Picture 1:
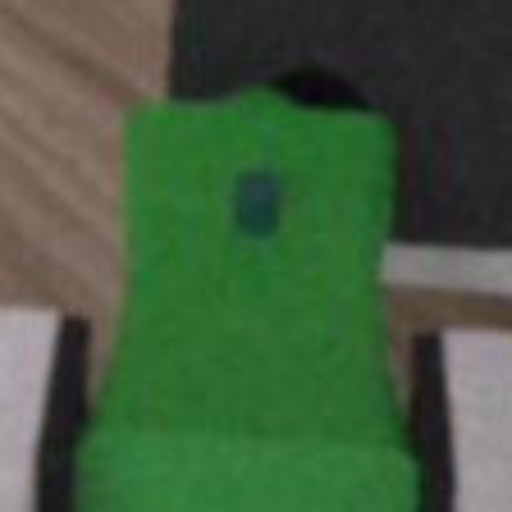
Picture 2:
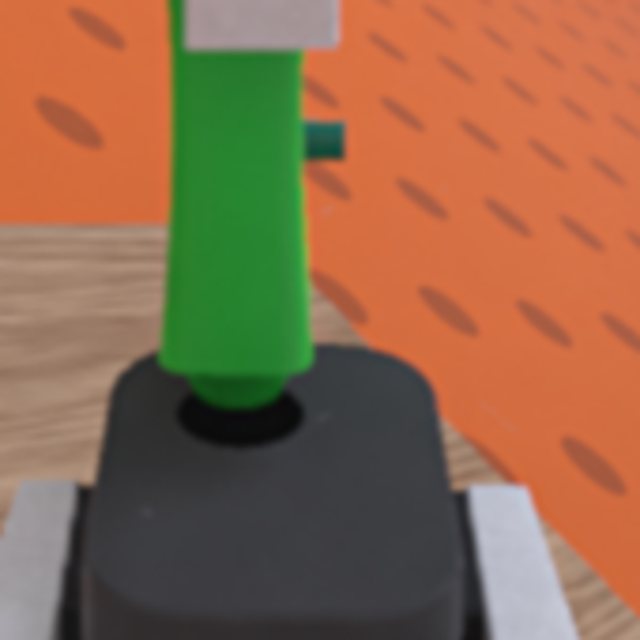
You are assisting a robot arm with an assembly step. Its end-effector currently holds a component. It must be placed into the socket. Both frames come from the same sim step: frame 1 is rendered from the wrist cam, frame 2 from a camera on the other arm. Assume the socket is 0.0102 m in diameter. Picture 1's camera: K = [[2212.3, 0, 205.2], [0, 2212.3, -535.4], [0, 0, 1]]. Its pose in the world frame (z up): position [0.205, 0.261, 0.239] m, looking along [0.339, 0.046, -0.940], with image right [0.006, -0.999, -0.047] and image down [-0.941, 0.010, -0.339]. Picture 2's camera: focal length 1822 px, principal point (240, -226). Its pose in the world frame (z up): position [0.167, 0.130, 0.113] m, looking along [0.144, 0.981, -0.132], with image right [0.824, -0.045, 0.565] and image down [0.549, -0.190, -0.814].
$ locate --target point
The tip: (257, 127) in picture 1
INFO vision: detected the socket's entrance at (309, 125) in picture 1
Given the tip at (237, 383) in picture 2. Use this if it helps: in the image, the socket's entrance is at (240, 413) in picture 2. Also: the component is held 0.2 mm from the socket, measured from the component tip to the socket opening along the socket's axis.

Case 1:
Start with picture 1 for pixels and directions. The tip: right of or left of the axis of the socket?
left
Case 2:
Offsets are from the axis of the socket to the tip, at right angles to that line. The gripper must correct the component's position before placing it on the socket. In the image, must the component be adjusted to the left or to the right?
To the right
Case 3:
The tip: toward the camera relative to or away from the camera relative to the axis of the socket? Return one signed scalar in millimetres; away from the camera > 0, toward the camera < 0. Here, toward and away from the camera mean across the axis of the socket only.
+0.2
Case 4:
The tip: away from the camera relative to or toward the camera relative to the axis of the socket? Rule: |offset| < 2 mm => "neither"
neither
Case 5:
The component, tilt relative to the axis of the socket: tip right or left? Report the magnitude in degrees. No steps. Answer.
0°
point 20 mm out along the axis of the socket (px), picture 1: (310, 276)
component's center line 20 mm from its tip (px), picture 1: (252, 278)
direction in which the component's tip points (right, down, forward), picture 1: [0.04, -0.25, 0.97]
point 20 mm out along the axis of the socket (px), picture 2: (241, 173)
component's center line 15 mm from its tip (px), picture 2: (238, 209)
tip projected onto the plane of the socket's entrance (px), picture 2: (237, 385)
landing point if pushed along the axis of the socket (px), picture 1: (257, 126)
